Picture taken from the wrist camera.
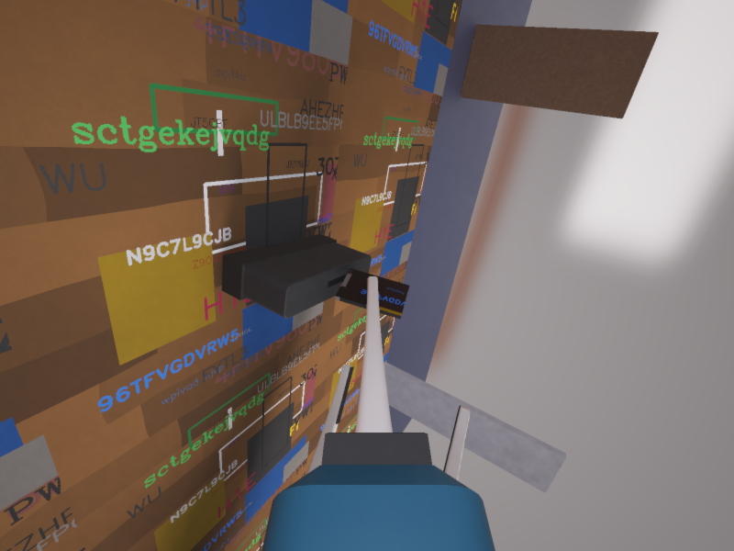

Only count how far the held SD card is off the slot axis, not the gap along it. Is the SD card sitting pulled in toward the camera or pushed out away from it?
Pulled in toward the camera, 5 mm.

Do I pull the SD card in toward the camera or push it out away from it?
Push it out away from the camera, 5 mm.

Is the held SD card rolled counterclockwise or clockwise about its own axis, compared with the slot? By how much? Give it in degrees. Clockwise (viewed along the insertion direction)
15° counterclockwise

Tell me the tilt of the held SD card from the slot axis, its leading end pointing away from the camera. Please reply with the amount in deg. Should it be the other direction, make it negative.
-18

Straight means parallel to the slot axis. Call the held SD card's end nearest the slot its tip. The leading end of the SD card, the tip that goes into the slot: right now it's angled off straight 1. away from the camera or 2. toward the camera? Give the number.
2

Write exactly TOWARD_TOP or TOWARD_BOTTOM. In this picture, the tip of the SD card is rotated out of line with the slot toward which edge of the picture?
TOWARD_BOTTOM

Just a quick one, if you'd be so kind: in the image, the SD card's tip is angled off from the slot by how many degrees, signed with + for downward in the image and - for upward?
+6°
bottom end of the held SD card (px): (342, 282)
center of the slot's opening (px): (342, 278)
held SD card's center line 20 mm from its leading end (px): (381, 294)
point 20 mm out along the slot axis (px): (375, 292)
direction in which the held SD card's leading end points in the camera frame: [-0.96, -0.28, 0.10]
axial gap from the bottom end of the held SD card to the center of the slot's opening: 4 mm
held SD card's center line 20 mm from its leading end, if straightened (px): (377, 297)
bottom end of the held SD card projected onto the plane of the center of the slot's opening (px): (336, 280)
